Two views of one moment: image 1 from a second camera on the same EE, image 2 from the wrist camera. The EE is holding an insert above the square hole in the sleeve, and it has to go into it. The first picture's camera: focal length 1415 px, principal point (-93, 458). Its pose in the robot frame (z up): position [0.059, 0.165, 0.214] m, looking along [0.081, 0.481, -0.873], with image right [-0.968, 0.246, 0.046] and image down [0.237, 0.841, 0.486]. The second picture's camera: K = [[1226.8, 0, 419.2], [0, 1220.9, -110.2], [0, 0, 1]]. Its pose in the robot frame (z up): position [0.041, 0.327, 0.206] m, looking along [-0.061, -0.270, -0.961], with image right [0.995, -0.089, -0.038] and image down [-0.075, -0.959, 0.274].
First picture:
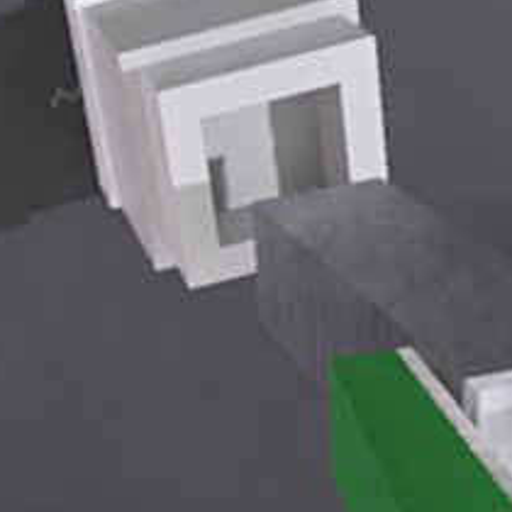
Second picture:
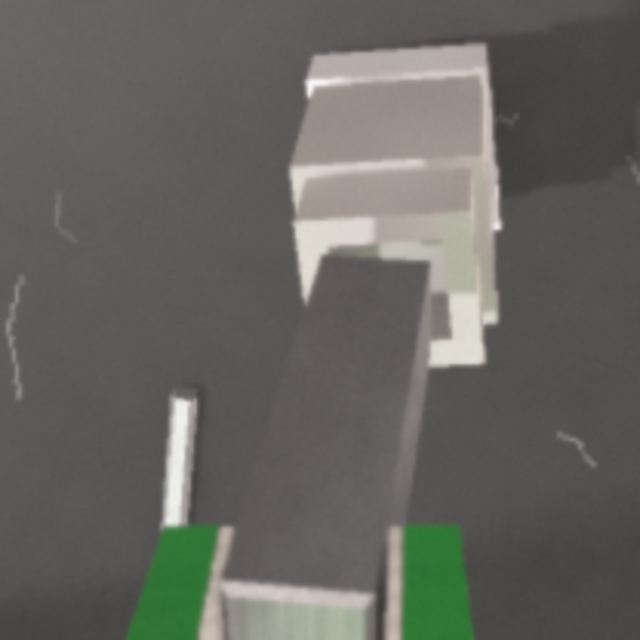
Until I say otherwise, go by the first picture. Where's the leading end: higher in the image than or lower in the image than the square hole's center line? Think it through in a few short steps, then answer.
Leading end at (315, 248), square hole at (278, 167)
Gap along the axis ≈ 10.6 mm
Pushed straight in, it lands at (288, 216)
Its miss has a component of 49.5 px down in the image
Scale that way ≈ 8.33 px/mm
Offset = 49.5 / 8.33 = 5.9 mm
Answer: Lower
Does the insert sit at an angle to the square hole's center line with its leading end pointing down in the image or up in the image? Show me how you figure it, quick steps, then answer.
Leading end at (315, 248)
30 mm back along its center line: (434, 347)
If it were straight, that would be at (411, 363)
The difference has a component of 15.3 px up in the image
At about 10.0 px/mm, that's 15.3 / 10.0 = 1.5 mm
Its back end leans asin(1.5 / 30) = 3° that way, so its leading end points down in the image
Answer: Down
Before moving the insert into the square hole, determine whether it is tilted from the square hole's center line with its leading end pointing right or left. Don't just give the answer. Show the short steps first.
Leading end at (315, 248)
30 mm back along its center line: (434, 347)
If it were straight, that would be at (411, 363)
The difference has a component of 20.3 px right
At about 10.62 px/mm, that's 20.3 / 10.62 = 1.9 mm
Its back end leans asin(1.9 / 30) = 4° that way, so its leading end points left
Answer: Left
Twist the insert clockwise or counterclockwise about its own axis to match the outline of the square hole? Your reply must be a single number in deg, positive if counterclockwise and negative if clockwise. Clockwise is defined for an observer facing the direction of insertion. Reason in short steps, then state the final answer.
Across its leading end, its midline runs from (260, 259) to (370, 237)
Matched to the square hole, that would run from (260, 263) to (369, 232)
So it's rolled about 5° clockwise
Answer: +5
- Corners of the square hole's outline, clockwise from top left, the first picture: (199, 118), (340, 81), (354, 214), (219, 248)
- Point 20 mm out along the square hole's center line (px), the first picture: (331, 226)
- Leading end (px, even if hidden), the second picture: (377, 300)
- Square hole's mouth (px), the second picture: (390, 293)
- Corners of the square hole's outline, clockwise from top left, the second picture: (326, 246), (443, 239), (452, 339), (339, 345)
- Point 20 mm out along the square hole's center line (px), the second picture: (380, 388)
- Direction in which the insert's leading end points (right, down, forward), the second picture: [0.11, -0.31, 0.94]
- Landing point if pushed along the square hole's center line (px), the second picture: (383, 254)
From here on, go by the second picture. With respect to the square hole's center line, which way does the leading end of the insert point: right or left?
Right
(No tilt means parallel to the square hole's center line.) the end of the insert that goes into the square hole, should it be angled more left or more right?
left
